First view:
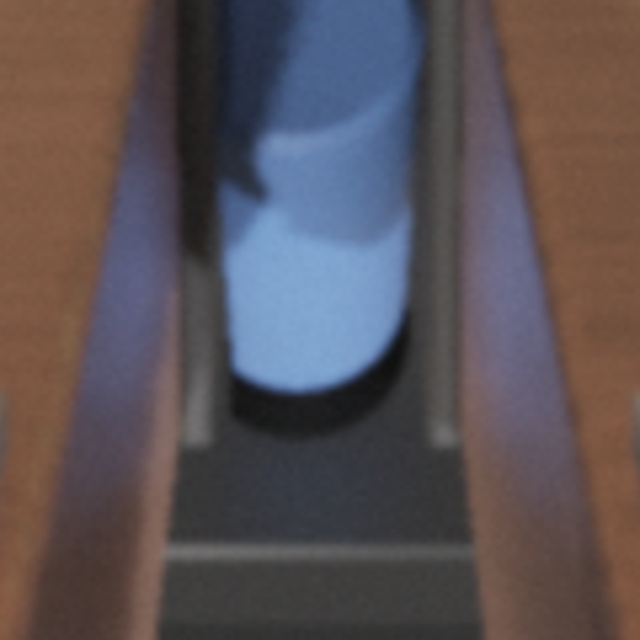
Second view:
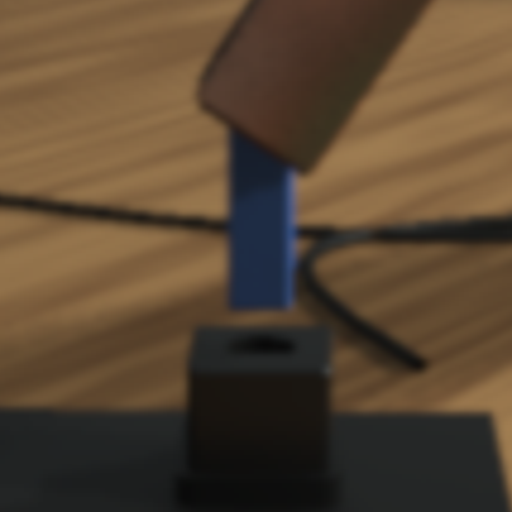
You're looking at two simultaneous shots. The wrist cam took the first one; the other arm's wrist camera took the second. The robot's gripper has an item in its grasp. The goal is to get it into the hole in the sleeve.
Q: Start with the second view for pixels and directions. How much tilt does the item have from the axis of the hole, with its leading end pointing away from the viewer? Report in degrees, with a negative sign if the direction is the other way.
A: 0
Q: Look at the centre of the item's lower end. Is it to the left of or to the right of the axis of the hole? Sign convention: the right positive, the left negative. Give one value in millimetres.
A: -0.3
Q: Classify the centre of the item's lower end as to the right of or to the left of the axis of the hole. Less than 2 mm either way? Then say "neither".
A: neither
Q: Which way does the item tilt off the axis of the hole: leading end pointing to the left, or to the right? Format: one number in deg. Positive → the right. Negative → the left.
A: 0
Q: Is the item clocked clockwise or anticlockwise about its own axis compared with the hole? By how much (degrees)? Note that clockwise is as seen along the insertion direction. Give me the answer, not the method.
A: 0 degrees
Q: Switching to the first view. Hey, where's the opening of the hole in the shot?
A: (298, 328)
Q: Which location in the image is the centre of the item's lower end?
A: (298, 286)
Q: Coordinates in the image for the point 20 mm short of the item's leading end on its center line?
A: (294, 152)
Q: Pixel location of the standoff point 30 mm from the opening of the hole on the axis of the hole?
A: (294, 129)
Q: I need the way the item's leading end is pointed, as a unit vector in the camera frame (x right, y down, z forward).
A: [0.00, 0.43, 0.90]
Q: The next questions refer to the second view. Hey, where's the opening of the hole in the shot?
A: (260, 347)
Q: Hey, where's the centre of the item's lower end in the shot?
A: (259, 307)
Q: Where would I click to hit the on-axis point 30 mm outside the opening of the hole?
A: (262, 153)
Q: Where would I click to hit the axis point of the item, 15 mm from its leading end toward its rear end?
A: (260, 210)
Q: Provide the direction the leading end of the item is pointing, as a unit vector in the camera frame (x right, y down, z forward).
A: [0.02, 0.89, 0.45]
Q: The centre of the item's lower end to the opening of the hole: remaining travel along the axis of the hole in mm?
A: 6.4 mm
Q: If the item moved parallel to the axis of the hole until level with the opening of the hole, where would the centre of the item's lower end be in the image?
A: (259, 347)
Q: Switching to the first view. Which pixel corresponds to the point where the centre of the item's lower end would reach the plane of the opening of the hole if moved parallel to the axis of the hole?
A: (298, 323)
